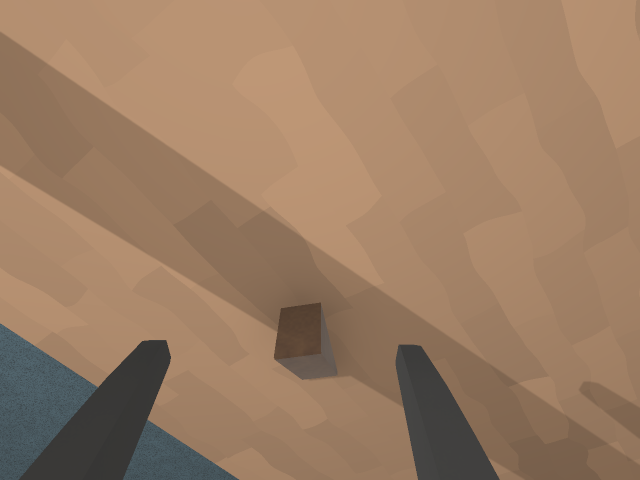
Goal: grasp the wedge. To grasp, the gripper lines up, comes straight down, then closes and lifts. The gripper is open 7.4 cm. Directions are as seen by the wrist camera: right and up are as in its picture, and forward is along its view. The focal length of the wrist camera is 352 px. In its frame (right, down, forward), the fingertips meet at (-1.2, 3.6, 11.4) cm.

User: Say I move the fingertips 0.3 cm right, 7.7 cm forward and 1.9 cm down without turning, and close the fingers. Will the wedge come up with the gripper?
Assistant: Yes.

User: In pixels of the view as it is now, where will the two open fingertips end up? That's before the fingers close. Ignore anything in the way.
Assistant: (234, 340) and (370, 343)

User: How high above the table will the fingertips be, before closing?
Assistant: 2.6 cm

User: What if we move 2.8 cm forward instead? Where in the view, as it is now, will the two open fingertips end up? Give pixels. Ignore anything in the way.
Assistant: (198, 327) and (382, 330)

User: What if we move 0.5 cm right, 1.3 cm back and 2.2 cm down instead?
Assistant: (167, 441) and (425, 445)
